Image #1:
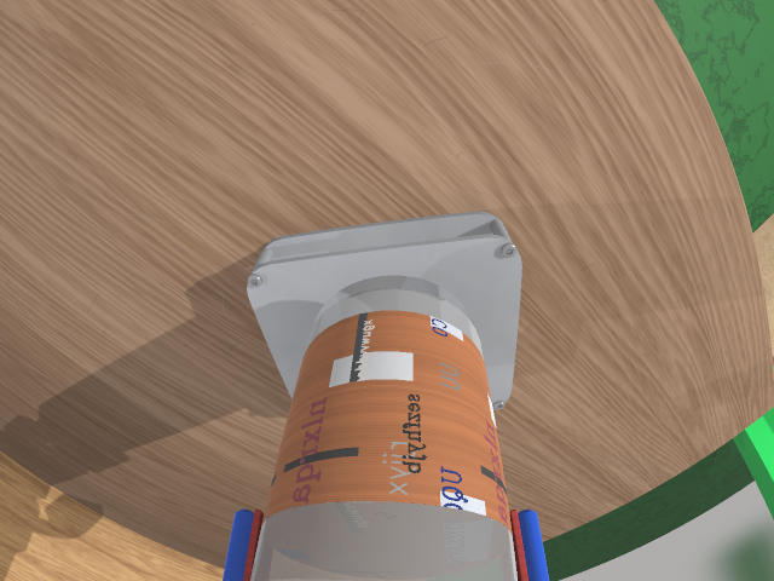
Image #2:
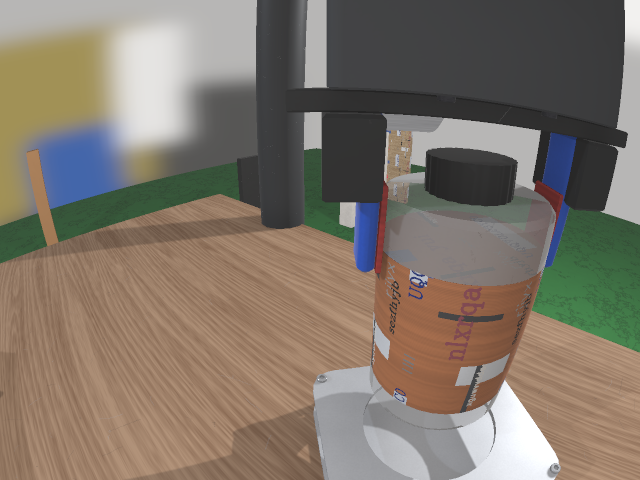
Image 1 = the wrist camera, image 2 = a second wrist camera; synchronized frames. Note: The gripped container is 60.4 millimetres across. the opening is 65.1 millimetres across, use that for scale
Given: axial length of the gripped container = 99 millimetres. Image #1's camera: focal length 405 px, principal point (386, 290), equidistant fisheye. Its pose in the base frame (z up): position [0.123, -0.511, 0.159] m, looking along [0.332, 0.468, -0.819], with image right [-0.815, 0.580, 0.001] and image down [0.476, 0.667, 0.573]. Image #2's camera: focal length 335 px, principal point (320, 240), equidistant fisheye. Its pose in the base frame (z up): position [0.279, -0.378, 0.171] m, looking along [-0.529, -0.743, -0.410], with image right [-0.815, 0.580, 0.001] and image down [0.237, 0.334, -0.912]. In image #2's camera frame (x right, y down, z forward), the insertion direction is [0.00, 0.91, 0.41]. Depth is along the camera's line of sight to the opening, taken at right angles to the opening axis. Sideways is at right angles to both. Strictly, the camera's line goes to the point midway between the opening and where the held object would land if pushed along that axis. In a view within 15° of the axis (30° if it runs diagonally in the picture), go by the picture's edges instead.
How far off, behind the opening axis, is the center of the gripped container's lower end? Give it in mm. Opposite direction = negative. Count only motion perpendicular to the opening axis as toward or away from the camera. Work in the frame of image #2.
9.8
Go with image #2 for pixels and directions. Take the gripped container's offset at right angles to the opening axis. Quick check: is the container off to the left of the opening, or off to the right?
It's off to the left.
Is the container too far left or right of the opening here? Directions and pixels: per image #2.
left
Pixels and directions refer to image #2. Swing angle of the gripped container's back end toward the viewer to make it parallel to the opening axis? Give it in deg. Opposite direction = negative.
-1
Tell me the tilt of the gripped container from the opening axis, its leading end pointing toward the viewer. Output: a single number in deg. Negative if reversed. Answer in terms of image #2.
-1
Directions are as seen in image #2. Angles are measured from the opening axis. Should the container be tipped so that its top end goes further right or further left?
right
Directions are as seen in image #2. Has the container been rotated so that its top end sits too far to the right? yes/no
no
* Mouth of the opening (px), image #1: (393, 343)
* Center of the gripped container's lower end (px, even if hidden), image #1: (394, 355)
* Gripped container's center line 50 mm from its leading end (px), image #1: (389, 483)
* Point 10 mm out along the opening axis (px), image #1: (393, 360)
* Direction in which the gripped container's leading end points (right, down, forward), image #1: [0.04, -0.58, 0.82]
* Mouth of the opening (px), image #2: (431, 421)
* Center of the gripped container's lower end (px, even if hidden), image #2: (434, 378)
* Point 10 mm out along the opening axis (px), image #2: (436, 408)
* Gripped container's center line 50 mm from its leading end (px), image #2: (455, 287)
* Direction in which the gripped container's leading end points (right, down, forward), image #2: [0.04, 0.91, 0.41]
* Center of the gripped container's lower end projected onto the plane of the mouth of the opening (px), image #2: (426, 403)
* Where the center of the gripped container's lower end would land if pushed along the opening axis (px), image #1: (393, 321)
